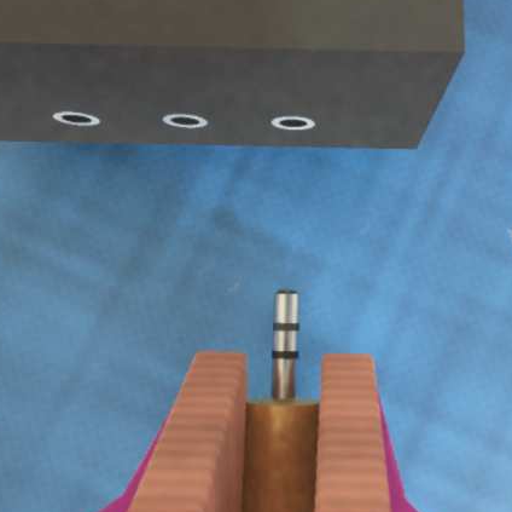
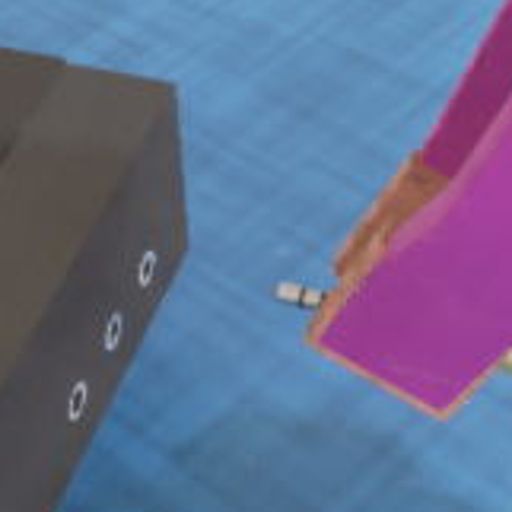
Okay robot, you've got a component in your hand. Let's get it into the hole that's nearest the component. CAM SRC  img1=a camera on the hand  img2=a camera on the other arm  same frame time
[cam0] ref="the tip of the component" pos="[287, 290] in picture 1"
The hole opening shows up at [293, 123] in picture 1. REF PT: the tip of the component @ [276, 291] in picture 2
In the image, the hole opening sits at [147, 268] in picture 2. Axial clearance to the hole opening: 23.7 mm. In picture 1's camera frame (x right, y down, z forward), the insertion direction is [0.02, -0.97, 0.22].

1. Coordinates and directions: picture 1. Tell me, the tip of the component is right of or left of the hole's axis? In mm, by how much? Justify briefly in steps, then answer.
Leading end at [287, 290], hole at [293, 123]
Gap along the axis ≈ 23.7 mm
Pushed straight in, it lands at [293, 120]
Its miss has a component of 0.2 px left
Scale that way ≈ 7.04 px/mm
Offset = 0.2 / 7.04 = 0.0 mm
Answer: 0.0 mm
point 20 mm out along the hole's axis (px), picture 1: [288, 263]
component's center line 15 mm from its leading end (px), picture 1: [283, 409]
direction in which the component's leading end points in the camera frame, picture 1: [0.02, -0.97, 0.22]
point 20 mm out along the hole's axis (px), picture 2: [256, 293]
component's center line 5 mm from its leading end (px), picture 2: [305, 298]
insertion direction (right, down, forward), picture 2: [-0.92, -0.17, 0.34]
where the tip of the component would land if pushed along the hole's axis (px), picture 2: [146, 261]
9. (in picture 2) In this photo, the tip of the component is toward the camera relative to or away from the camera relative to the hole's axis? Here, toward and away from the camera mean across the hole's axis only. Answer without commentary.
toward
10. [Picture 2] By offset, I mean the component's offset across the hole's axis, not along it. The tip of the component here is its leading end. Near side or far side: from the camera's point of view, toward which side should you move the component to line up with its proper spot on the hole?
Far side
